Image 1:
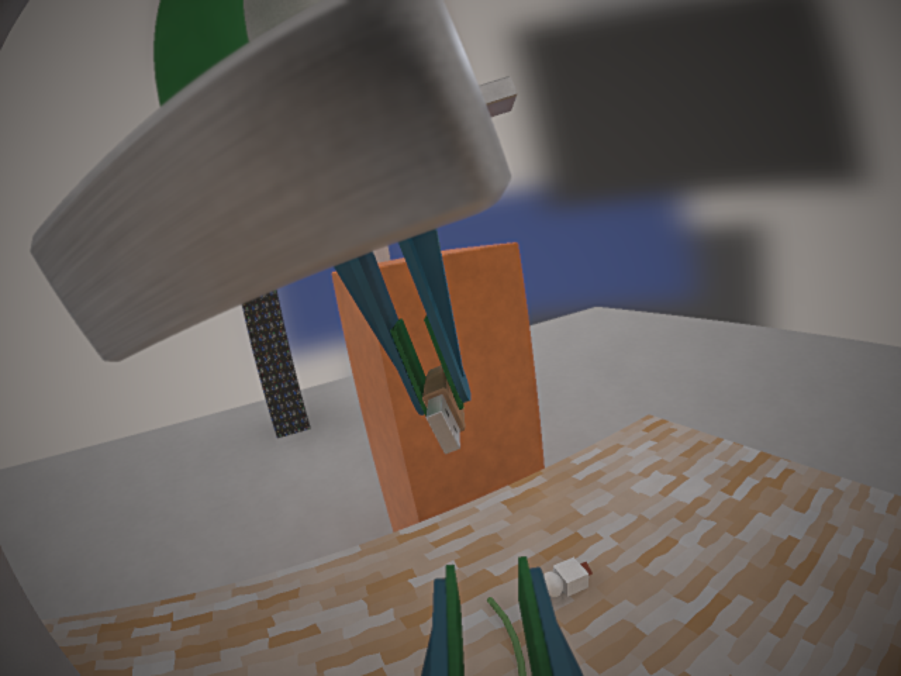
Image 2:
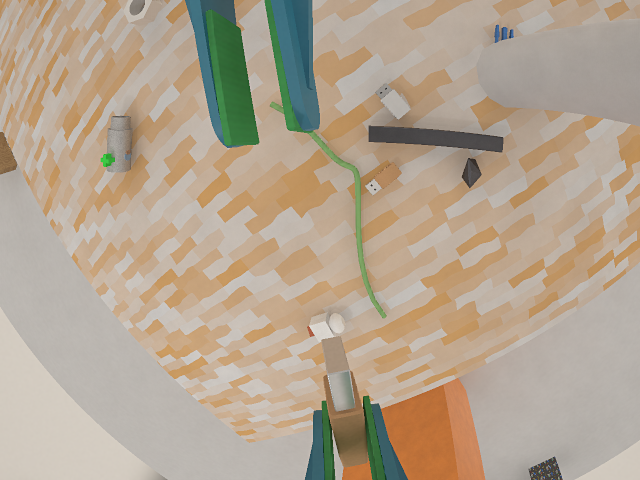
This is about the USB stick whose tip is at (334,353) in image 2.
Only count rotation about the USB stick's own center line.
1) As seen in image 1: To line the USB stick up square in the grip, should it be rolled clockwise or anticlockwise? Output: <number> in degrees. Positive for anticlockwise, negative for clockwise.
-4

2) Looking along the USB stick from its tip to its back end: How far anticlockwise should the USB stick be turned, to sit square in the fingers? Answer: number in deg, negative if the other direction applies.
-4

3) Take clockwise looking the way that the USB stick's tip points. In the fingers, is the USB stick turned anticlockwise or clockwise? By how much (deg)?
clockwise, 4°
